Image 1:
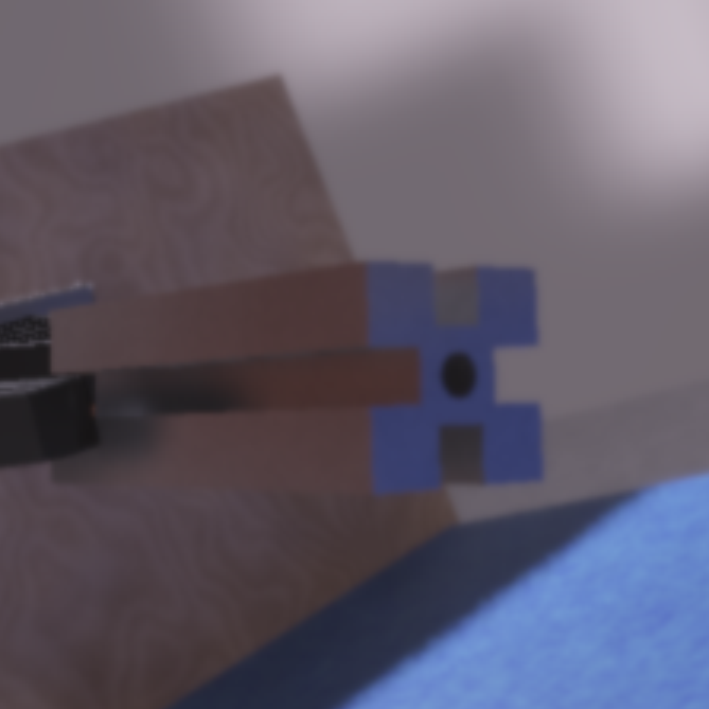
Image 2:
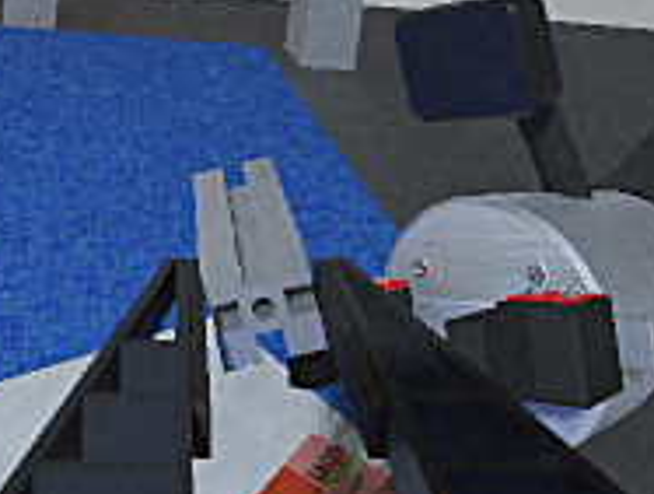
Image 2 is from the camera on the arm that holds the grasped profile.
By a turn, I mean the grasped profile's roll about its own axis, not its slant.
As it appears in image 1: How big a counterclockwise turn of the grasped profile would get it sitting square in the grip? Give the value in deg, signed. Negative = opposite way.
13.5
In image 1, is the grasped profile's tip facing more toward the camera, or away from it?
toward
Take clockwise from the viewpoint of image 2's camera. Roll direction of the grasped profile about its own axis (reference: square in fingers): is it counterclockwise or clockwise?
counterclockwise
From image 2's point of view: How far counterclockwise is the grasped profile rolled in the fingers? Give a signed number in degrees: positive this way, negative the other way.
13.5
